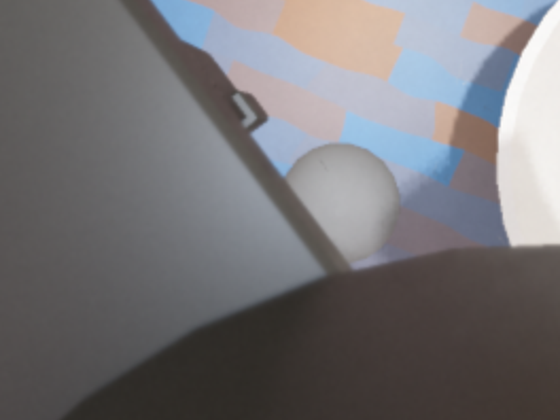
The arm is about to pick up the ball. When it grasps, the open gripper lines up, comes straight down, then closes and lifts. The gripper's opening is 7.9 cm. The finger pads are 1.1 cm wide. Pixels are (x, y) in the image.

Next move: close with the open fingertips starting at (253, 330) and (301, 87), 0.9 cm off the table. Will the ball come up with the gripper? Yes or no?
No
